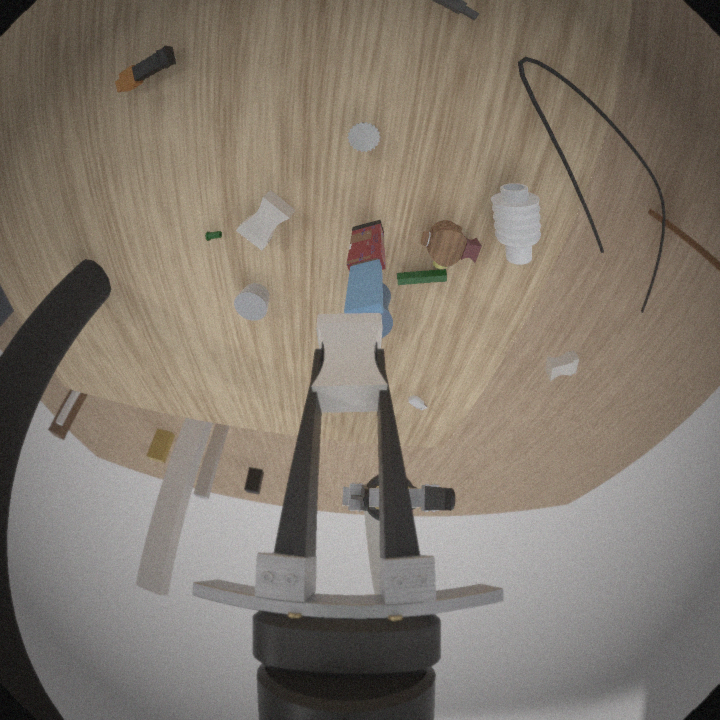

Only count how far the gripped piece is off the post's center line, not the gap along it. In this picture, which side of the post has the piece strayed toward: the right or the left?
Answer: It has strayed toward the left.

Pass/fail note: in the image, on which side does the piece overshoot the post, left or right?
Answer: Left

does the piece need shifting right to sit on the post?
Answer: yes

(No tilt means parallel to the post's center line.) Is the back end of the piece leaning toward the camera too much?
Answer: No

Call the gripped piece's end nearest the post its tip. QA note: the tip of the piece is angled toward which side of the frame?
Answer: Left

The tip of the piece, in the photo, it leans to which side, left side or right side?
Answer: left

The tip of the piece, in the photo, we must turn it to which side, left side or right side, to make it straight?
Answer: right

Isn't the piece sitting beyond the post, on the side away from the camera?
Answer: No

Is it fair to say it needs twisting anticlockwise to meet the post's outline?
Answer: Yes

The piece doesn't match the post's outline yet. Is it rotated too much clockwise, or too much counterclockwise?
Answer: It's rotated too much clockwise.

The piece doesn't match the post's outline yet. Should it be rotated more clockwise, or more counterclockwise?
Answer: It should be rotated more counterclockwise.
